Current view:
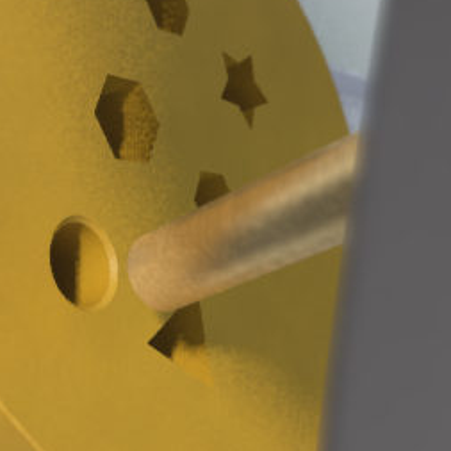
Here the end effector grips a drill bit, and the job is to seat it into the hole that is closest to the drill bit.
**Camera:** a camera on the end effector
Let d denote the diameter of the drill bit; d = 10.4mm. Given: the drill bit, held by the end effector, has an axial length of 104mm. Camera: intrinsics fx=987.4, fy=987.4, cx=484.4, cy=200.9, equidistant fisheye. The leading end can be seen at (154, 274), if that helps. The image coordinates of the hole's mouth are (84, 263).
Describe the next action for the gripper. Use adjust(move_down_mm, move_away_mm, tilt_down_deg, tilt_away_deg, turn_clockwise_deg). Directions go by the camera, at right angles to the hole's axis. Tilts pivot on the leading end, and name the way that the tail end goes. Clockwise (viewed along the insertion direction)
adjust(-3.6, -3.8, 7, 9, 0)

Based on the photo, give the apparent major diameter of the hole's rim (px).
87

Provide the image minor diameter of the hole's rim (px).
58

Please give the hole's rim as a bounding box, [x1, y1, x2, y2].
[53, 220, 114, 306]

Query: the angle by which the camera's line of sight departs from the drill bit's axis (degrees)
41.8

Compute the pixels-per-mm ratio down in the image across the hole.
7.6

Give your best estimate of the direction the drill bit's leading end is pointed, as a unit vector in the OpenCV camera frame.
[-0.82, 0.32, 0.48]

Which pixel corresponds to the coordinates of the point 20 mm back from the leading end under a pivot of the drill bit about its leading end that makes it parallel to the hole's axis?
(279, 245)

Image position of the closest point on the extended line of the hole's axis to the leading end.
(129, 251)

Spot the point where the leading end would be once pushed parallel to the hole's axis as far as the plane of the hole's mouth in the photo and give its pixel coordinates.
(109, 285)
